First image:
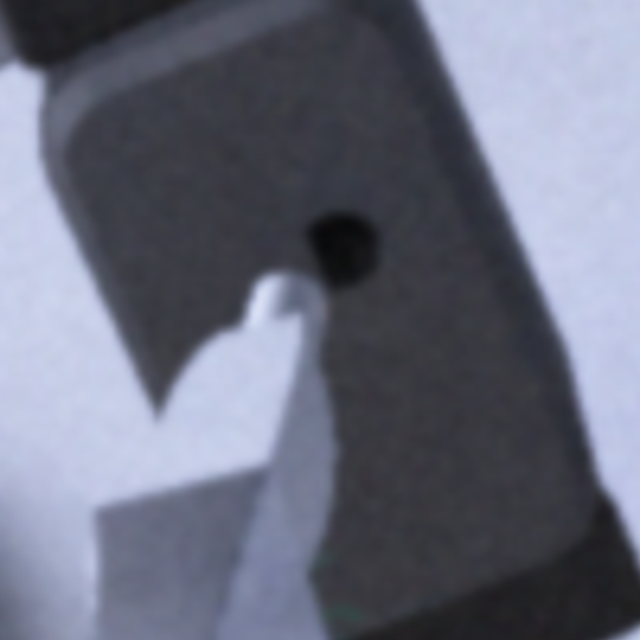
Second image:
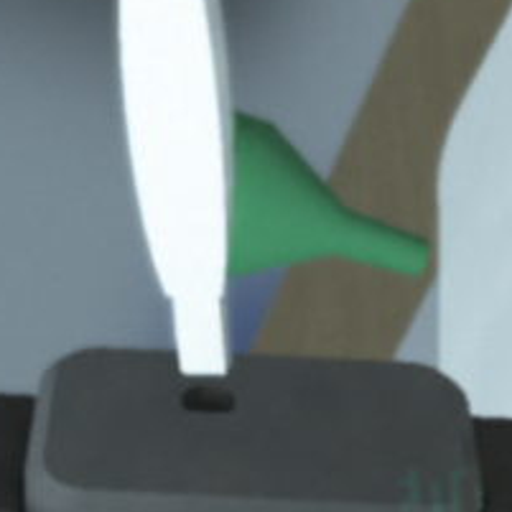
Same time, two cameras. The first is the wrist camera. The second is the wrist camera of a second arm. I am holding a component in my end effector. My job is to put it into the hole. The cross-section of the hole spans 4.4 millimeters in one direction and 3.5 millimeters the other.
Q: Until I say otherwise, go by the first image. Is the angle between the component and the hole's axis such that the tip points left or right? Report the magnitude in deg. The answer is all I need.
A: Right, 7°

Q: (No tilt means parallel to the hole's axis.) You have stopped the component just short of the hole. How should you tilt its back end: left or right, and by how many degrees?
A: Right, 7°

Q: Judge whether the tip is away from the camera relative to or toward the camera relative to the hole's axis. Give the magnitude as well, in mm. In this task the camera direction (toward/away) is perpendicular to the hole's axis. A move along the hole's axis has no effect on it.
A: Away, 0.5 mm

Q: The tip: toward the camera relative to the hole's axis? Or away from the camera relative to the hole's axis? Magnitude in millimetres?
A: Away, 0.5 mm

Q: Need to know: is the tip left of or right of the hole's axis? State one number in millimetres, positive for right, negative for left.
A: -2.9

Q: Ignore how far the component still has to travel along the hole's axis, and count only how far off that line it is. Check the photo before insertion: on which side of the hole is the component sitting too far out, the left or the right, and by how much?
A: The left, 2.9 mm

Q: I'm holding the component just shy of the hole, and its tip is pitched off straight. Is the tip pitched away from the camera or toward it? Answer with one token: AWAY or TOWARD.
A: AWAY
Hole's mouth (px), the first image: (339,250)
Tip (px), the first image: (288,308)
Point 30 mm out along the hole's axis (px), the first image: (373,485)
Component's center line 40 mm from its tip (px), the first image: (208,593)
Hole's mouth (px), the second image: (208,401)
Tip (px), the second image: (206,364)
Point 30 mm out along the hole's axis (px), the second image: (224,67)
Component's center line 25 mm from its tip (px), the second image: (178,92)
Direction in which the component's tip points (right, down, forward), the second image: [0.09, 0.80, 0.59]
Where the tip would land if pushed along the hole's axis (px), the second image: (203,424)
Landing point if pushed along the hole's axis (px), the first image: (283,266)
